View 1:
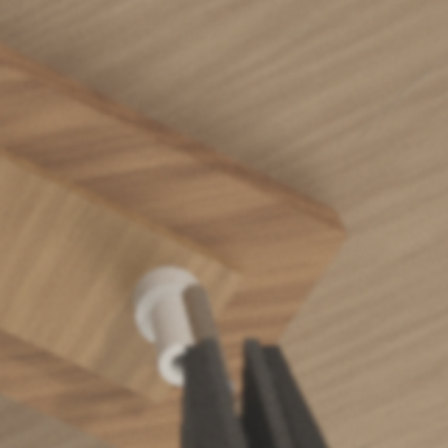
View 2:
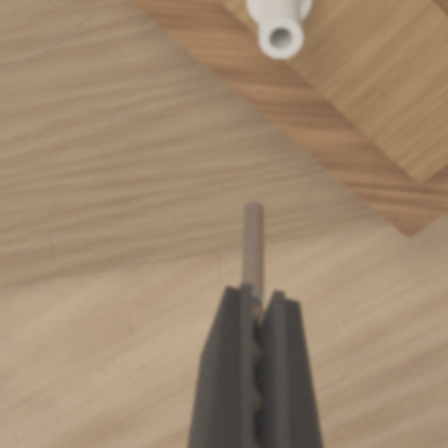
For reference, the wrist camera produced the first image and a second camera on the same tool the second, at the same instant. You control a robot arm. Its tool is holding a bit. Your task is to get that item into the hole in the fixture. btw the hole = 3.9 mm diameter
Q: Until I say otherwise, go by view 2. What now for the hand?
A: Move the bit 5 mm to the right and 21 mm toward the viewer. Then push it straight in.
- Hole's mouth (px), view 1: (183, 364)
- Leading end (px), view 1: (193, 293)
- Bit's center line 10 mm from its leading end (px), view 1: (205, 335)
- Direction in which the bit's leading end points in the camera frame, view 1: [-0.01, -0.29, 0.96]
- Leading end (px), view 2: (253, 208)
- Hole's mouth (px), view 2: (280, 38)
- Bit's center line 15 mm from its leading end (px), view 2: (253, 269)
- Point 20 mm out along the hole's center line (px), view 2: (284, 106)
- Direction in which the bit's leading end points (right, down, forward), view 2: [0.01, -0.73, 0.69]
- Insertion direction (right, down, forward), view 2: [0.00, -0.73, 0.69]
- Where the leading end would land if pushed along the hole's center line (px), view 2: (253, 150)
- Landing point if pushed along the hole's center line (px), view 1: (177, 232)
